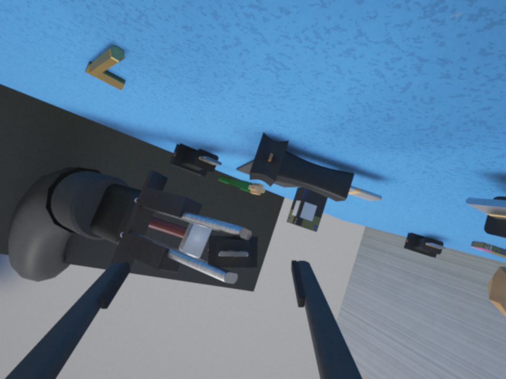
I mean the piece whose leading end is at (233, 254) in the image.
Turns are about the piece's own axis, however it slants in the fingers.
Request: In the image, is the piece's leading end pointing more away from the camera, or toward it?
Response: toward

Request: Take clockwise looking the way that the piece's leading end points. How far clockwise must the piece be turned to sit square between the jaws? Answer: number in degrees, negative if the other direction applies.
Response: -17
